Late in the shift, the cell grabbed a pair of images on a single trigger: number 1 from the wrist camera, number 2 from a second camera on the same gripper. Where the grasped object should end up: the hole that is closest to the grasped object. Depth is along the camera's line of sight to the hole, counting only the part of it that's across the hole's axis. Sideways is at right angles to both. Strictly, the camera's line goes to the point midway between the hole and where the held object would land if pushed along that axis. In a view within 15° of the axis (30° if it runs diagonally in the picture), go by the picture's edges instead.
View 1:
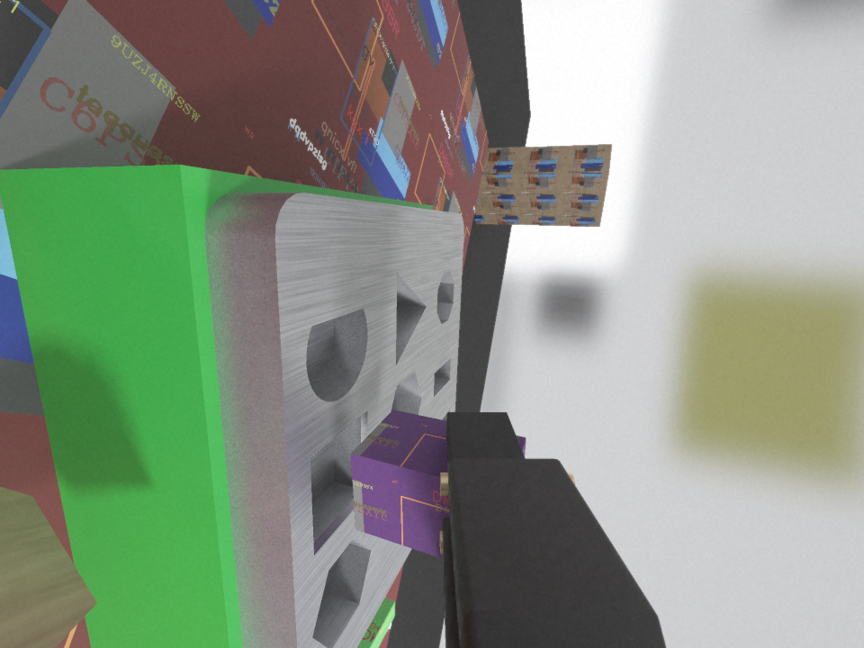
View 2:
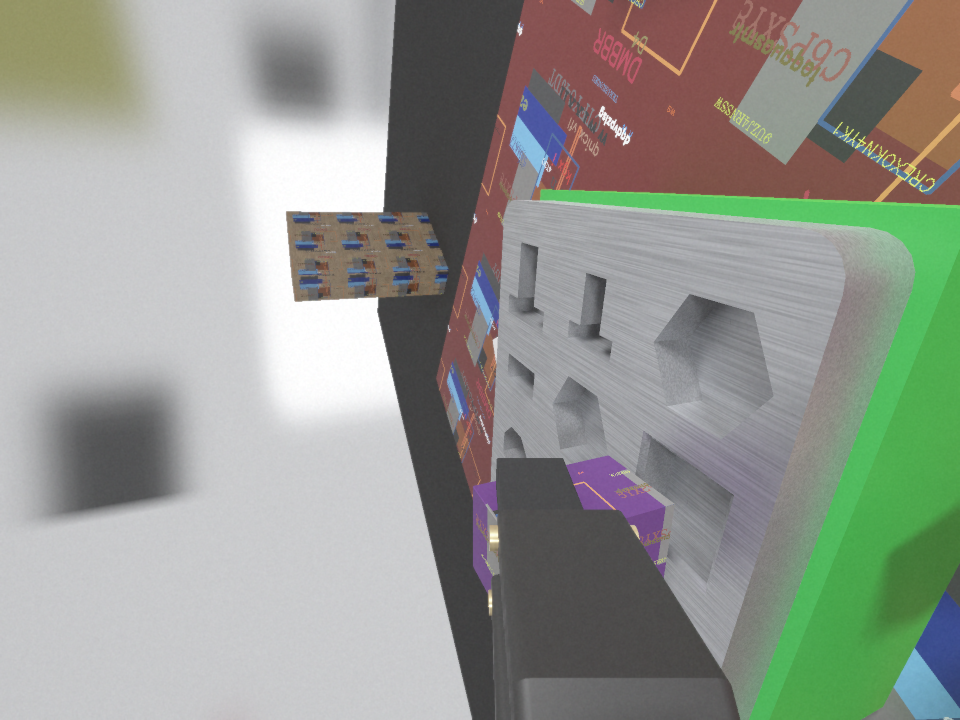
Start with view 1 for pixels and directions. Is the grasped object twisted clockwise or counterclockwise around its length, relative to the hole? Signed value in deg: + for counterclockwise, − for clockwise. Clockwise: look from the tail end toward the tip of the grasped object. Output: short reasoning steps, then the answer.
Across its tip, its midline runs from (373, 429) to (376, 500)
Matched to the hole, that would run from (374, 427) to (375, 502)
So it's rolled about 4° counterclockwise
Final answer: 4
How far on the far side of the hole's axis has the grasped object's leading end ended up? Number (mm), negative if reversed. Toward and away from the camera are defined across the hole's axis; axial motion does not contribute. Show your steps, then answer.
View 1: tip at (375, 465), hole at (343, 477)
View 2: tip at (634, 517), hole at (672, 507)
Let g be the gap along the axis, d the offset away from view 1's camera, and s the offset downward in view 1
s ≈ -6.4 mm
In view 1 it looks 9.7 mm out along the axis: 0.89 g + 0.45 d + 0.01 s = 9.7
In view 2 it looks -0.1 mm across the axis (down is positive): -1.0 d - 0.09 s = -0.1
Solving: g = 10.6 mm, d = 0.7 mm
Final answer: 0.7
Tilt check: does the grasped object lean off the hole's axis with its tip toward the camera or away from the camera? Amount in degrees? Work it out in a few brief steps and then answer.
If it were straight, the grasped object would be seen about 67° from end-on
It's seen about 66° from end-on
Its tail end leans 67 - 66 = 1° toward the camera, so its tip points away from the camera
Final answer: Away, 1°
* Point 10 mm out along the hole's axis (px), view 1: (367, 483)
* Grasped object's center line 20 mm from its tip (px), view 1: (426, 479)
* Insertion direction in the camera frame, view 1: [-0.93, -0.11, 0.34]
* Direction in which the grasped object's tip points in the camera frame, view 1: [-0.93, -0.11, 0.36]
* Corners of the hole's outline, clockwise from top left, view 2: (646, 438), (726, 496), (701, 585), (631, 515)
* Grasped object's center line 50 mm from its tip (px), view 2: (493, 559)
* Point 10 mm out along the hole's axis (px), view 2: (647, 514)
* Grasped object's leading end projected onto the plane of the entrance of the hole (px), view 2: (660, 510)
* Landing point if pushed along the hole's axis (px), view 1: (349, 459)
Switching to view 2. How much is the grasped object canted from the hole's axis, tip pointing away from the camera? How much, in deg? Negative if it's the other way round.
1
